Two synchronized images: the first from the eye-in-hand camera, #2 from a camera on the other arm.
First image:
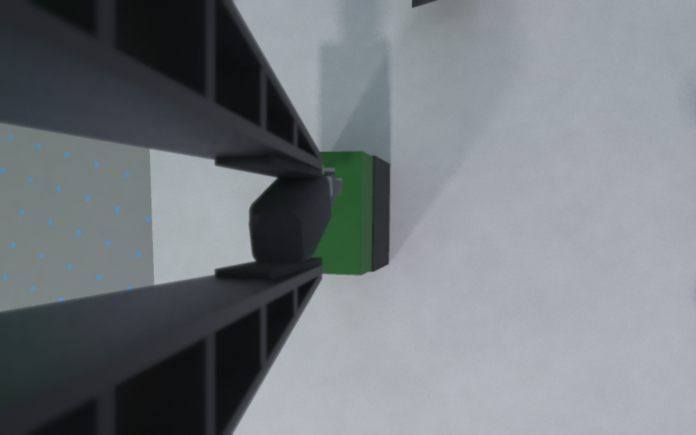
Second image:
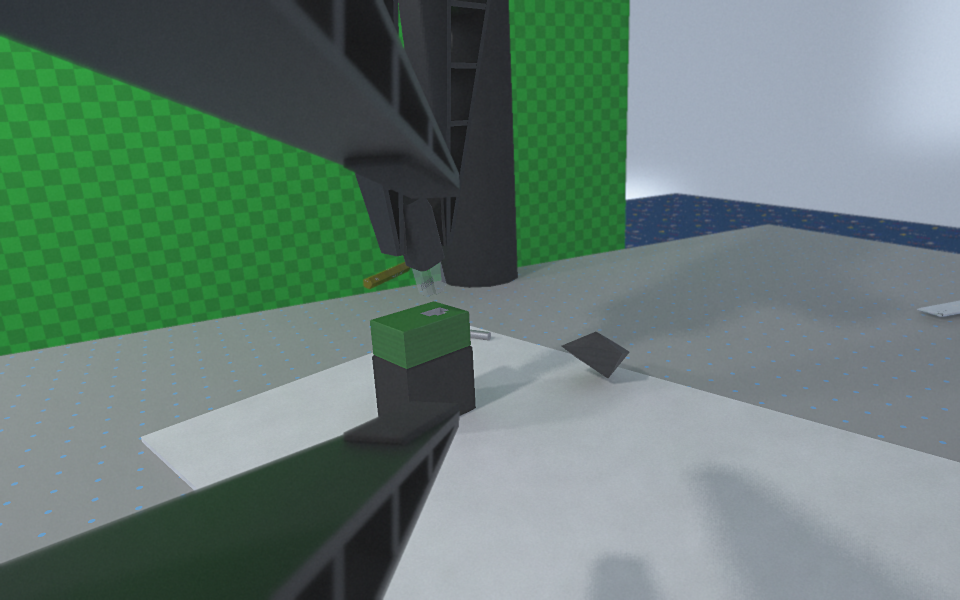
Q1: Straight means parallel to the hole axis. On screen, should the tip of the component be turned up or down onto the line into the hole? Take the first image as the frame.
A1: down
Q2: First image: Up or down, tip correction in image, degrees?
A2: Down 15.9°
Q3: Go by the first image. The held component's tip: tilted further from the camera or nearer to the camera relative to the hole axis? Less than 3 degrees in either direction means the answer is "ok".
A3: further
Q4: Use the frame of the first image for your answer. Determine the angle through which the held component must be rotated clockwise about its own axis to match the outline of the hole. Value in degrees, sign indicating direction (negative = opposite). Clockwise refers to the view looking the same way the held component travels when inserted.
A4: 0.7
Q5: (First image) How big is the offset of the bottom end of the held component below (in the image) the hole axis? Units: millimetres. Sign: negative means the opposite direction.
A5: -0.1
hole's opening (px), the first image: (324, 187)
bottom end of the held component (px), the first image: (313, 185)
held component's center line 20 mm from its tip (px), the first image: (300, 204)
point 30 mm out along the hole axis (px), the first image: (292, 181)
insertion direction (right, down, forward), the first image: [0.24, 0.00, 0.97]
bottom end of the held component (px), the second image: (433, 289)
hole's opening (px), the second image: (434, 311)
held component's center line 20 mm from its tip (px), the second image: (422, 252)
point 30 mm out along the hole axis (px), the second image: (430, 248)
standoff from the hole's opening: 10.8 mm
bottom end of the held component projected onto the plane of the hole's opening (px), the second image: (434, 311)
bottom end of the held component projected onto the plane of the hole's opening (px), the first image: (323, 187)
